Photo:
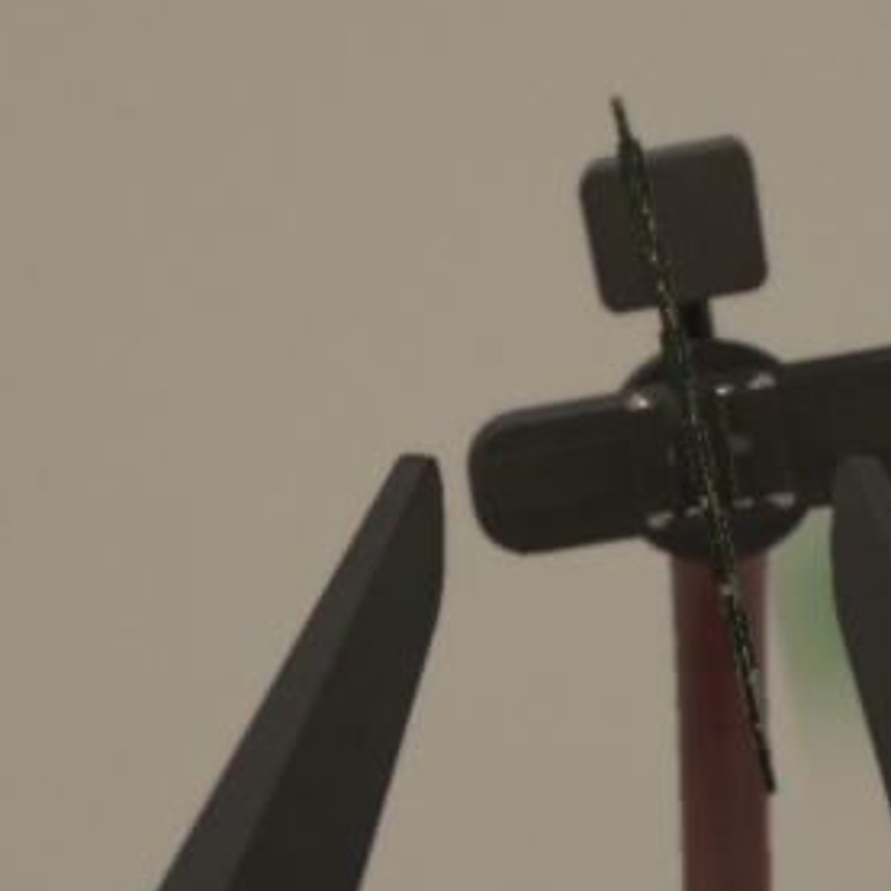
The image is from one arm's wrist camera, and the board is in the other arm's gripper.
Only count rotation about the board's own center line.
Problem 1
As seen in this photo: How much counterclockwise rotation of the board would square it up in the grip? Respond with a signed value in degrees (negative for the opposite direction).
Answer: -3

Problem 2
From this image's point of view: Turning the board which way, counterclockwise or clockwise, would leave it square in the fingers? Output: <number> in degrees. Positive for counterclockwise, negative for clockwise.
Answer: -3

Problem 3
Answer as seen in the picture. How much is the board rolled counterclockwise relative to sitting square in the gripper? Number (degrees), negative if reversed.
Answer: 3
